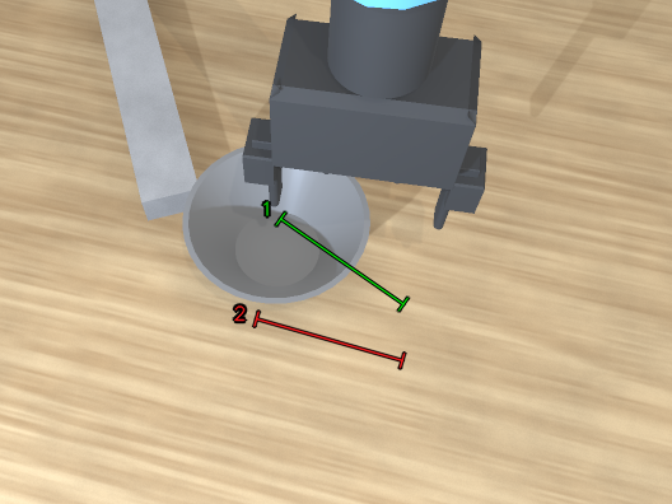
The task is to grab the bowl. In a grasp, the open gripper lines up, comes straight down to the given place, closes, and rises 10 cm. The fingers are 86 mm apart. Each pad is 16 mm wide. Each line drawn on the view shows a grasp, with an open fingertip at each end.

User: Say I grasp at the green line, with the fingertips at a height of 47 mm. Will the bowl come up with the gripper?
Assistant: No
